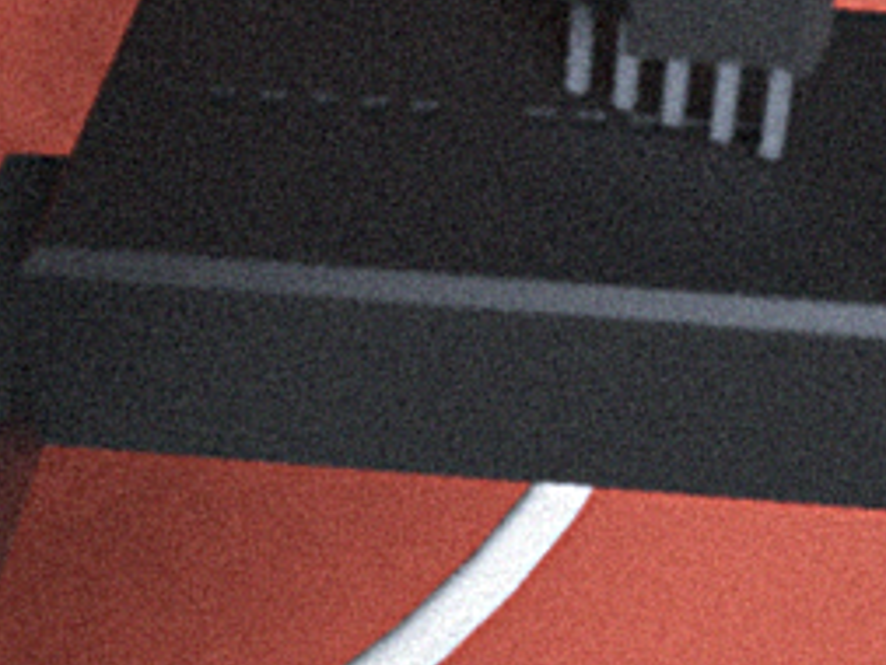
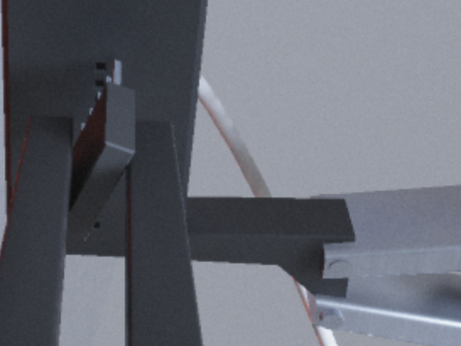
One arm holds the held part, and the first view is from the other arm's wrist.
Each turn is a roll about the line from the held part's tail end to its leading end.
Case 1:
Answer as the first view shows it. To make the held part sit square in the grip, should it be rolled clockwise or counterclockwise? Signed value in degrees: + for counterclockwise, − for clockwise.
21
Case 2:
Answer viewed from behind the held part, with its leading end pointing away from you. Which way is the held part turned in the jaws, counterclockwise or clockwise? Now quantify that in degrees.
clockwise, 21 degrees
